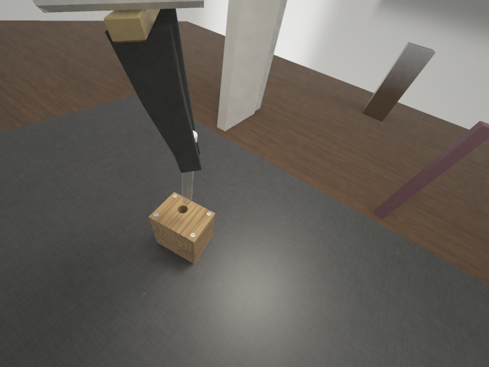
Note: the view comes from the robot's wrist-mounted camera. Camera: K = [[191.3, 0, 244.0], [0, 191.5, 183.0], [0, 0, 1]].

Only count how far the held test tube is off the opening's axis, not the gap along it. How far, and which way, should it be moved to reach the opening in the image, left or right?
5 mm left

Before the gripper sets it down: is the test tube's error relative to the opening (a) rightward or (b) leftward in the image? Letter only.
a

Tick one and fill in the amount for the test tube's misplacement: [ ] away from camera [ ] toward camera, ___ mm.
Toward camera, 12 mm

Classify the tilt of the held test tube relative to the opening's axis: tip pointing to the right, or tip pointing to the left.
left

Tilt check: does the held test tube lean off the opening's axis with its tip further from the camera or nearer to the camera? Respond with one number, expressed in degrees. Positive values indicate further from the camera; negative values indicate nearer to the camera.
-1.4
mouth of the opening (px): (182, 208)
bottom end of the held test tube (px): (186, 204)
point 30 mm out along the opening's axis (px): (181, 192)
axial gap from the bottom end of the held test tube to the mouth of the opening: 24 mm
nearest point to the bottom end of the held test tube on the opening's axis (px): (181, 196)
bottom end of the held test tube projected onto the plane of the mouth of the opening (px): (187, 216)
